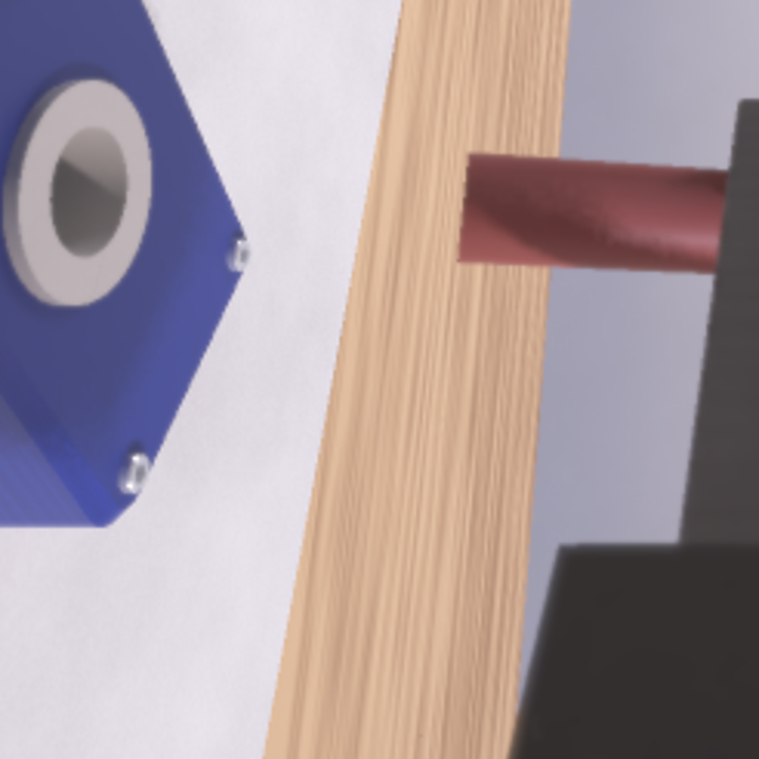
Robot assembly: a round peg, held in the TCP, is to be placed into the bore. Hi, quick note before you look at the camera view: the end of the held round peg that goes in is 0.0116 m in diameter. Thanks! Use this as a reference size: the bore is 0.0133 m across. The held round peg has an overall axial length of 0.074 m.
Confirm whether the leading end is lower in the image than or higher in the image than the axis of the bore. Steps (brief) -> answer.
Leading end at (462, 206), bore at (90, 191)
Gap along the axis ≈ 36.8 mm
Pushed straight in, it lands at (113, 206)
Its miss has a component of 15.6 px down in the image
Scale that way ≈ 9.76 px/mm
Offset = 15.6 / 9.76 = 1.6 mm
=> lower
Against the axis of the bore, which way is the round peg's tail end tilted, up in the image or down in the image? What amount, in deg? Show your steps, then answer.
Leading end at (462, 206)
20 mm back along its center line: (652, 217)
If it were straight, that would be at (652, 206)
The difference has a component of 11.3 px down in the image
At about 9.41 px/mm, that's 11.3 / 9.41 = 1.2 mm
Its tail end leans asin(1.2 / 20) = 3° that way, so its leading end points up in the image
=> 3° down
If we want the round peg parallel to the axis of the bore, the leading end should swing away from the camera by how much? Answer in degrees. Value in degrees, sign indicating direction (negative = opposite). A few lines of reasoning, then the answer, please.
If it were straight, the round peg would be seen about 74° from end-on
It's seen about 90° from end-on
Its tail end leans 90 - 74 = 16° farther from the camera, so its leading end points closer to the camera
=> 16
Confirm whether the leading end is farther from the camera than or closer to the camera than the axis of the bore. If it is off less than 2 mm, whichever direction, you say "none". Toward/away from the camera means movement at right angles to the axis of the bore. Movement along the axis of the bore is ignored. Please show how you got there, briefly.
Leading end at (462, 206), bore at (90, 191)
Gap along the axis ≈ 36.8 mm
Pushed straight in, it lands at (113, 206)
Its miss has a component of 24.0 px farther from the camera
Scale that way ≈ 5.57 px/mm
Offset = 24.0 / 5.57 = 4.3 mm
=> farther
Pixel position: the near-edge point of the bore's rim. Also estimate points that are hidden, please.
(50, 191)
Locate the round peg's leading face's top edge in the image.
(468, 151)
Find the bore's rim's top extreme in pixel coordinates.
(96, 126)
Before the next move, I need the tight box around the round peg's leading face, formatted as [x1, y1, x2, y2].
[457, 152, 468, 262]
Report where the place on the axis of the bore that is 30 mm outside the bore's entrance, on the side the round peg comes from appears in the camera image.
(384, 191)
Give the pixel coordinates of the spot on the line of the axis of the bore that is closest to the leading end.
(451, 191)
